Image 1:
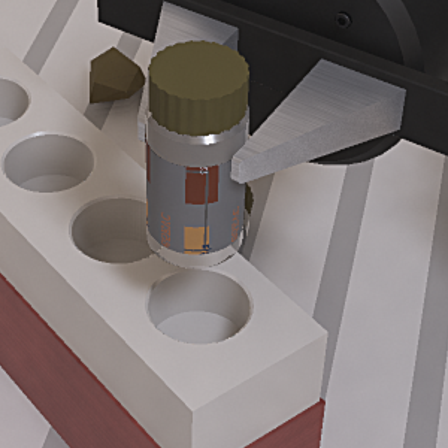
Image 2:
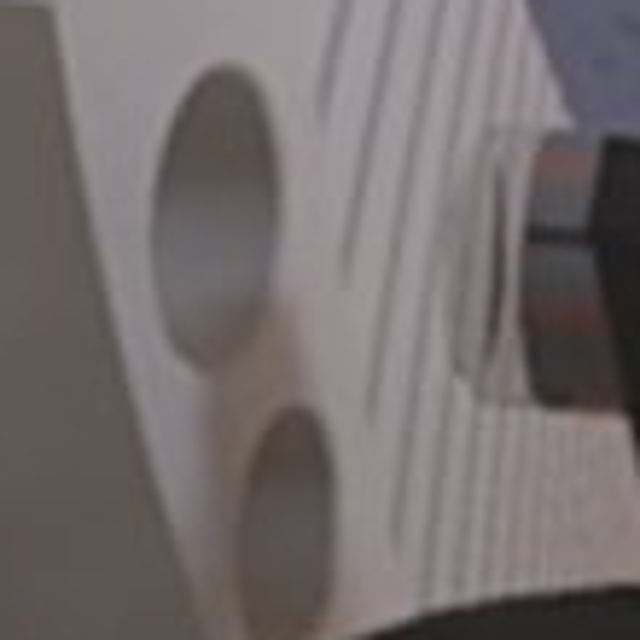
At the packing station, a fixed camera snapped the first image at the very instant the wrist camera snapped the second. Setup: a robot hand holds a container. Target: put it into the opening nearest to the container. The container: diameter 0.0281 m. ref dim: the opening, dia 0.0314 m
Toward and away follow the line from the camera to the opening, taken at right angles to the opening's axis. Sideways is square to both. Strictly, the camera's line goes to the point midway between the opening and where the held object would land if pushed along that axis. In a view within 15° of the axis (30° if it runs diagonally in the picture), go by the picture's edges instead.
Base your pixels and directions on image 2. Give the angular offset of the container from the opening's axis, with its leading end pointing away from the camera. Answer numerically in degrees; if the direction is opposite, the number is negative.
0
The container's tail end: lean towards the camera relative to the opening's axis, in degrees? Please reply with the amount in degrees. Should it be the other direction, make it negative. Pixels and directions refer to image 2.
0
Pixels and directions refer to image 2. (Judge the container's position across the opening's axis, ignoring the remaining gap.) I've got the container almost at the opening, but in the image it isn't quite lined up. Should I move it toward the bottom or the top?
top
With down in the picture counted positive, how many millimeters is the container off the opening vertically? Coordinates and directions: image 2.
1 mm
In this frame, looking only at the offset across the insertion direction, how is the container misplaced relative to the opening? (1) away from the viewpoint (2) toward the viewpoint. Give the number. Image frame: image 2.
1
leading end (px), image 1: (194, 239)
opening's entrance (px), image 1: (199, 303)
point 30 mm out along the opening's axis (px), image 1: (201, 232)
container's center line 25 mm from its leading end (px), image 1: (196, 174)
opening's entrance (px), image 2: (226, 221)
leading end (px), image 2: (477, 263)
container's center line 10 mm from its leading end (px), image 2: (578, 271)
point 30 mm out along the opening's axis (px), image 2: (514, 253)
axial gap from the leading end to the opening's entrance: 26 mm
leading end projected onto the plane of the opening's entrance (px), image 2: (232, 235)
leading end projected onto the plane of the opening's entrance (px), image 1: (192, 301)
